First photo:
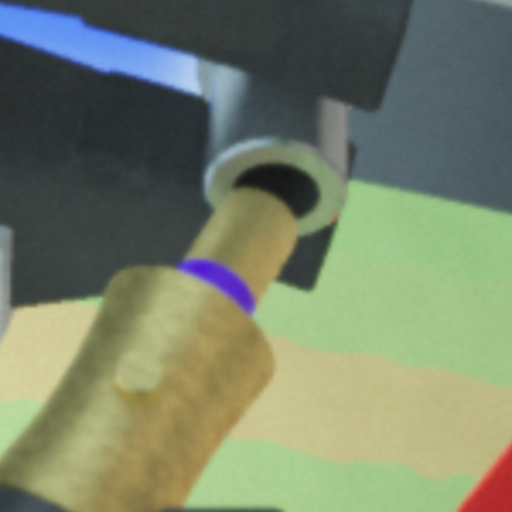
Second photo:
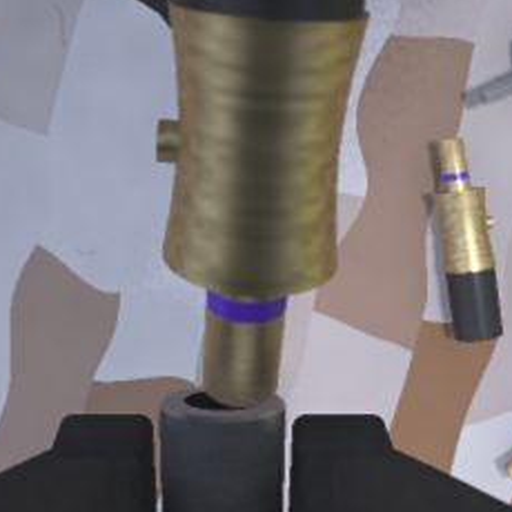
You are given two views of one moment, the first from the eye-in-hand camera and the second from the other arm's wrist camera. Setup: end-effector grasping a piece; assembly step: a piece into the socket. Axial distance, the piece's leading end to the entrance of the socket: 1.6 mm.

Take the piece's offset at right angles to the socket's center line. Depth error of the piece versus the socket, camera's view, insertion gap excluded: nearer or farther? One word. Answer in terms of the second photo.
nearer
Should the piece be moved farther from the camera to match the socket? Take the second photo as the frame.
Yes
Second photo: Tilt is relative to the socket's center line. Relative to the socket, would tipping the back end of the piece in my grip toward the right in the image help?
No
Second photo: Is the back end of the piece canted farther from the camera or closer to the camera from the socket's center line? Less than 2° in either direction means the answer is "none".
Closer
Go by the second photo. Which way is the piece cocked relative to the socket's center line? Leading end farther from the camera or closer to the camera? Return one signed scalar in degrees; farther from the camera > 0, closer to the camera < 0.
22
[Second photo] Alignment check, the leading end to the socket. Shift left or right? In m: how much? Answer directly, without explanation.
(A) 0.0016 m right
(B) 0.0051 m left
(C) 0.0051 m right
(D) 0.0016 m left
D
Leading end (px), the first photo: (260, 218)
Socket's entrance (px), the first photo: (276, 193)
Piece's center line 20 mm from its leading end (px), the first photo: (150, 395)
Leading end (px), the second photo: (239, 385)
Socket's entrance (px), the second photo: (222, 399)
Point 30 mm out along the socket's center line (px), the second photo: (222, 74)
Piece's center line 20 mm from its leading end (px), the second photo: (255, 181)
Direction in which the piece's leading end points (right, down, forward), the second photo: [-0.05, 0.76, 0.65]
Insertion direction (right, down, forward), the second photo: [0.00, 0.95, 0.32]
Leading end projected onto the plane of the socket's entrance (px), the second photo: (239, 402)
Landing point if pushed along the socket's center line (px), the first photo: (261, 204)
